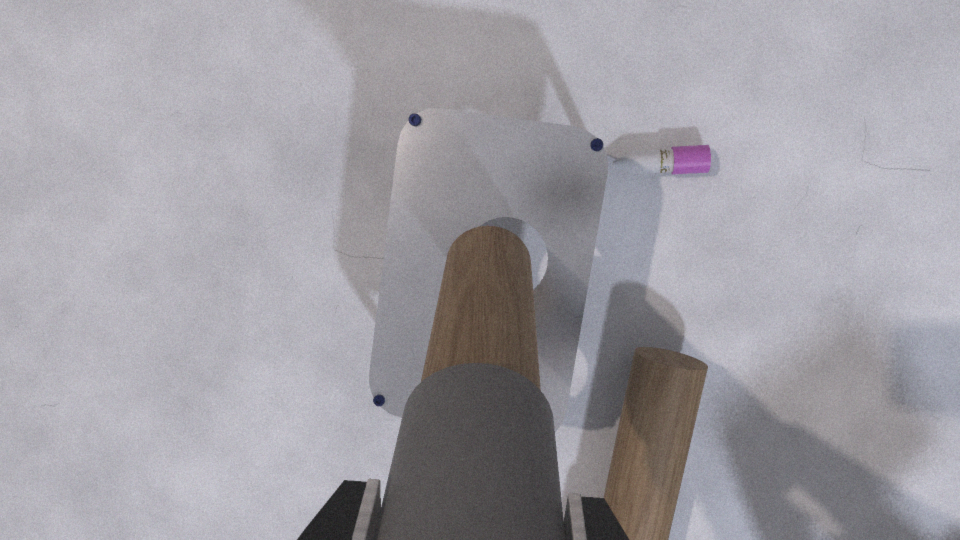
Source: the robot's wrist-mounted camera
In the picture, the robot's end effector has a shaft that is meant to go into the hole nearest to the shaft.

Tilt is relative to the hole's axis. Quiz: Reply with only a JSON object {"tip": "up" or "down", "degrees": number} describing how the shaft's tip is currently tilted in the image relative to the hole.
{"tip": "up", "degrees": 19}
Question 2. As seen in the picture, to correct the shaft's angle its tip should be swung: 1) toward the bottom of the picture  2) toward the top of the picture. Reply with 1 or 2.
1
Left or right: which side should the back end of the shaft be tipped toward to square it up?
Left
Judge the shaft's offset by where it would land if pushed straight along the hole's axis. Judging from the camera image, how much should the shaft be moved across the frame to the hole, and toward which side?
4.9 mm toward the right
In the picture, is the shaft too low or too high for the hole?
It's too low in the picture.
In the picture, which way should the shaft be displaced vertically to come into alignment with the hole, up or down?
Up
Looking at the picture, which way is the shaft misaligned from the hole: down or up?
Down
